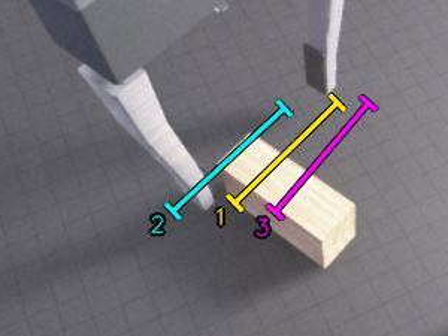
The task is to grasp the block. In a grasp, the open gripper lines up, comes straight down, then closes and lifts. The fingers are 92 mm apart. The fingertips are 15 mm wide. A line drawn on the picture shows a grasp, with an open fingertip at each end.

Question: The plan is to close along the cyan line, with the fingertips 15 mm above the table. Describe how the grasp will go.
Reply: The fingers miss it, and close on air.
